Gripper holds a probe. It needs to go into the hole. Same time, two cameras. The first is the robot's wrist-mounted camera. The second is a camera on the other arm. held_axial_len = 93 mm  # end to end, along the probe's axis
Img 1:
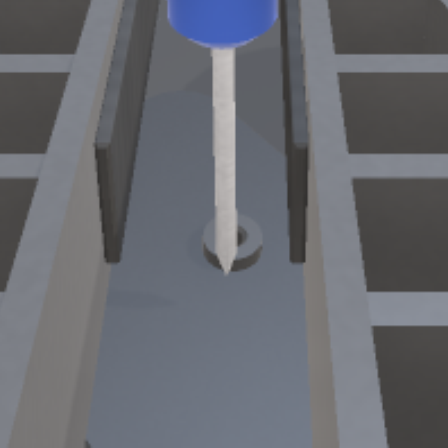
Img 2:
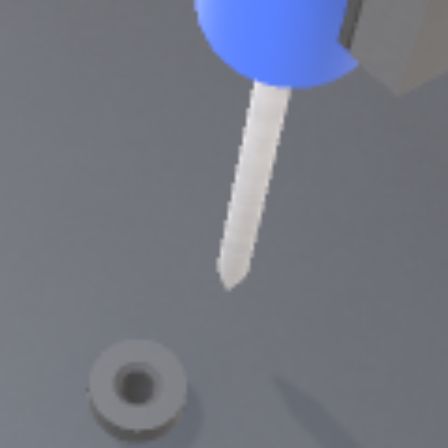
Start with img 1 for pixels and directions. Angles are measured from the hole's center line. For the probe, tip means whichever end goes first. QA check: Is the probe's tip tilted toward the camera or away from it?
The tip is tilted 2° toward the camera.

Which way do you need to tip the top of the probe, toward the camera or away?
toward

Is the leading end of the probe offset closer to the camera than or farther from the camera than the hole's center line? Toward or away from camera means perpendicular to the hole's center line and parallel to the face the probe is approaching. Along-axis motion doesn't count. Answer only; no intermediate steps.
Closer

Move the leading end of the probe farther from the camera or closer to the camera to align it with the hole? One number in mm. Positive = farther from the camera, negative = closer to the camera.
+9

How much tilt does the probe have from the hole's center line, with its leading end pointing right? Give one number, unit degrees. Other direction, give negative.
+2

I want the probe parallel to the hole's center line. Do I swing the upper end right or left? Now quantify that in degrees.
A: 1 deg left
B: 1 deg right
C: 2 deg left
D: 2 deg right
D

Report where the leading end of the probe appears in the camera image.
(226,273)

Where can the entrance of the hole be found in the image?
(232,235)

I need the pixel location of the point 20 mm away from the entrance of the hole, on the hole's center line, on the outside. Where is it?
(236,112)

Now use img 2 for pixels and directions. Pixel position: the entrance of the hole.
(138,384)

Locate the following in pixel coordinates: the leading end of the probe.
(228,288)

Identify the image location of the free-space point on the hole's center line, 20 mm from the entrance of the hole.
(155,245)

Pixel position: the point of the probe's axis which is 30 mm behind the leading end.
(278,56)

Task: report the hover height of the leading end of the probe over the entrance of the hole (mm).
4 mm

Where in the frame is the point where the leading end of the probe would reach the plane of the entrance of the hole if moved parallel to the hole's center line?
(223,311)

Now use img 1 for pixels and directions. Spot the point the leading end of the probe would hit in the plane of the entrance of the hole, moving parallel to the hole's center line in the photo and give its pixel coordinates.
(226,294)

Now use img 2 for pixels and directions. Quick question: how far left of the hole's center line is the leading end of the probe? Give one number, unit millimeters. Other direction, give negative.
-6
